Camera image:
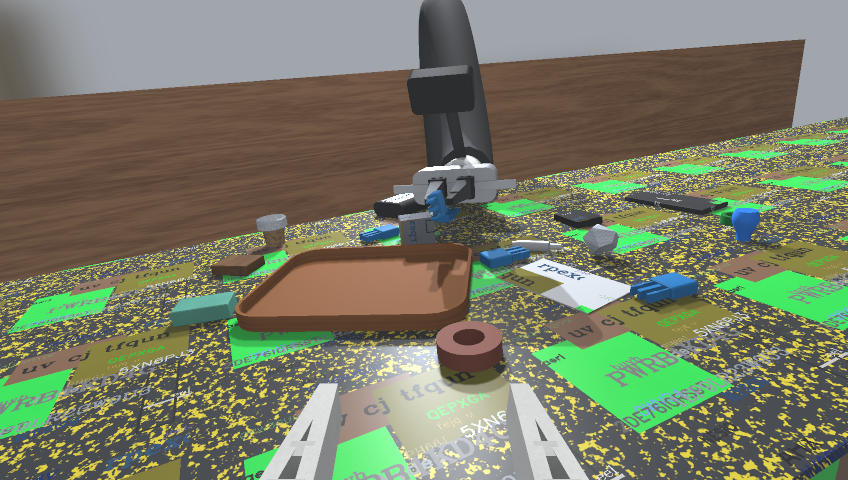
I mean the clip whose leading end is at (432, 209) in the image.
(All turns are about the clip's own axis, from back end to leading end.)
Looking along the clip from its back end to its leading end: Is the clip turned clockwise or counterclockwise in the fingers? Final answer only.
Clockwise
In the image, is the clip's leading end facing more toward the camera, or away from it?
Toward
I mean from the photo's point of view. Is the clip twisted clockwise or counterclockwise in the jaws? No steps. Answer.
Counterclockwise
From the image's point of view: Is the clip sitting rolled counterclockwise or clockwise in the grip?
Counterclockwise
